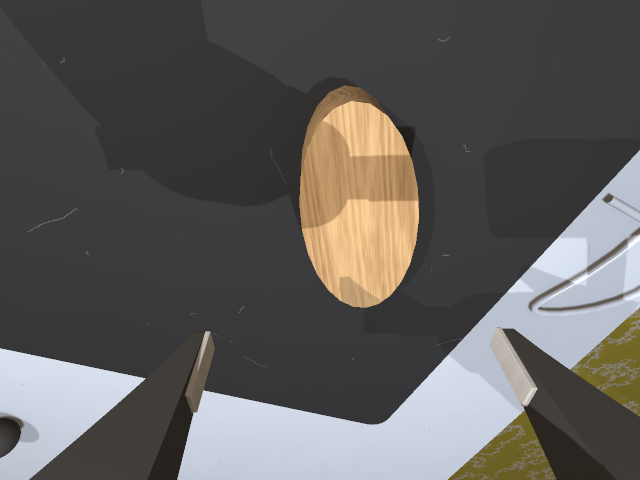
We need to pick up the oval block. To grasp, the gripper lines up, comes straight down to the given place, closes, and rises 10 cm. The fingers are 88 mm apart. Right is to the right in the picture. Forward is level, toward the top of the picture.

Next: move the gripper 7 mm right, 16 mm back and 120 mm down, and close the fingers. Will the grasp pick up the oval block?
Yes

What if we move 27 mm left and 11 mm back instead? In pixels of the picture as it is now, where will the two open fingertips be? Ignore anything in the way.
(136, 364) and (403, 360)

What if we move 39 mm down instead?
(235, 263) and (451, 261)

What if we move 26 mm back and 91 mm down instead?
(257, 243) and (411, 242)

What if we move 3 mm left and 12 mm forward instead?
(197, 312) and (494, 309)

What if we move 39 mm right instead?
(337, 337) and (612, 333)

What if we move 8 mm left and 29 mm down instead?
(210, 280) and (440, 278)
